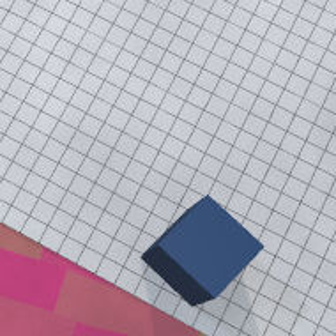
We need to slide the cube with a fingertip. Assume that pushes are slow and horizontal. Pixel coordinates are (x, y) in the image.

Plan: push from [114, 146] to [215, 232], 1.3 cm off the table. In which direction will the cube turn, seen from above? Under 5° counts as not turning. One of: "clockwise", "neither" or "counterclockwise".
clockwise
